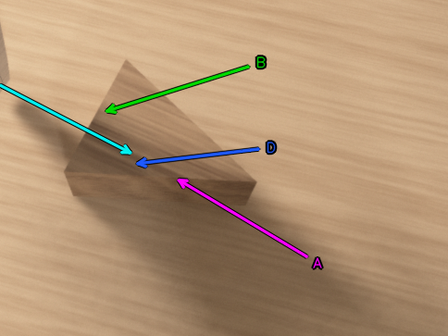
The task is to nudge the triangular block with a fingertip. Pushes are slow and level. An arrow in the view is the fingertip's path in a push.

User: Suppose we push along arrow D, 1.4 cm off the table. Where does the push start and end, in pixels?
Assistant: From [258, 149] to [138, 163]

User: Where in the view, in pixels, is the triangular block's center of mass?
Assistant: [148, 149]

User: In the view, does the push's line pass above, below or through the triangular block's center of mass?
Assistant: Below it

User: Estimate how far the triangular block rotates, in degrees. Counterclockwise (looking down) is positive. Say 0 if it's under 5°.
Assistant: -45
